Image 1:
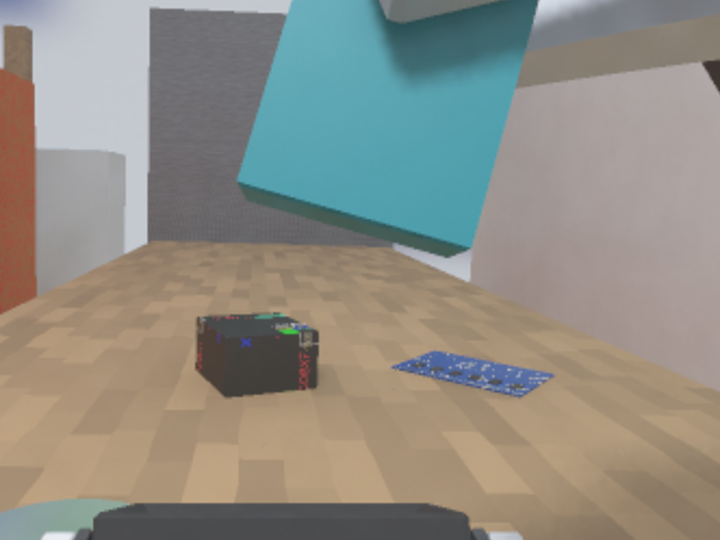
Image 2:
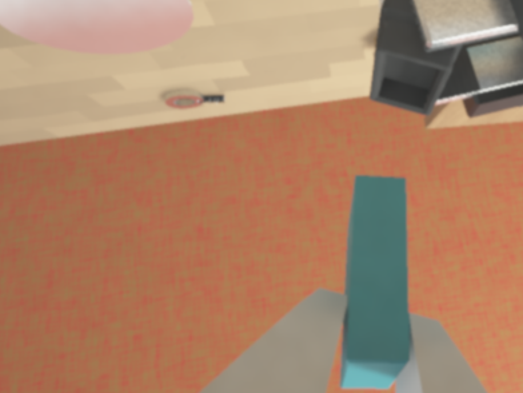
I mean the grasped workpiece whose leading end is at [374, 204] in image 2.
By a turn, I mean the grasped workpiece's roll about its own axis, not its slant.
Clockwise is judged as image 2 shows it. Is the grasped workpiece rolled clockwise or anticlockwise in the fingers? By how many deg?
2° anticlockwise
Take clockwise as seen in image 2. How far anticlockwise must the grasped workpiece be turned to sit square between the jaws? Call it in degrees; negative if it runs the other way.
-2
